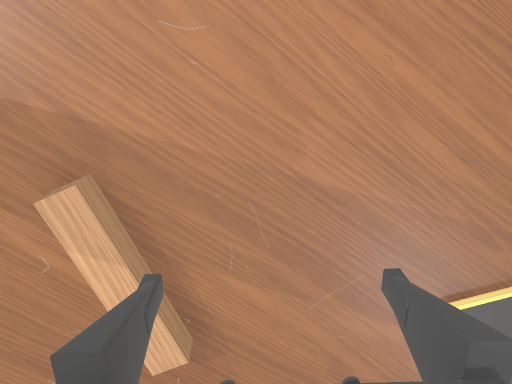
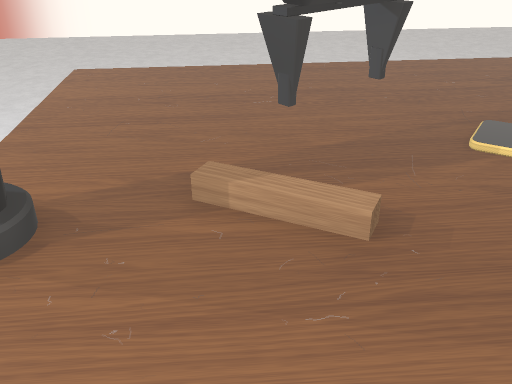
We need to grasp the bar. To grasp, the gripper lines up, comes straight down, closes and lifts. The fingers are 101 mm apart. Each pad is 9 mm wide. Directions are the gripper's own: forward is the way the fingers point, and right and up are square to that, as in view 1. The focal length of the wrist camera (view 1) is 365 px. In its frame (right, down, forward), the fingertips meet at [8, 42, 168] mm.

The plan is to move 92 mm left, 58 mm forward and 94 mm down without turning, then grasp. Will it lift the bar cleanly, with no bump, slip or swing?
Yes

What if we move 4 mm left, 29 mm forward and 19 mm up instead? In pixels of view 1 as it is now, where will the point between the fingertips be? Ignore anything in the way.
[261, 218]

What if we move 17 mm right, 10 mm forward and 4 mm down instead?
[305, 276]

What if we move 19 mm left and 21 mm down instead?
[232, 320]

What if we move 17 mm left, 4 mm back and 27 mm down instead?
[238, 337]

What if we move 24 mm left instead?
[221, 283]

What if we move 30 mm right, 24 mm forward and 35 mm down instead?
[323, 310]

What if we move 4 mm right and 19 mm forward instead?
[277, 260]

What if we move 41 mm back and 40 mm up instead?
[282, 245]
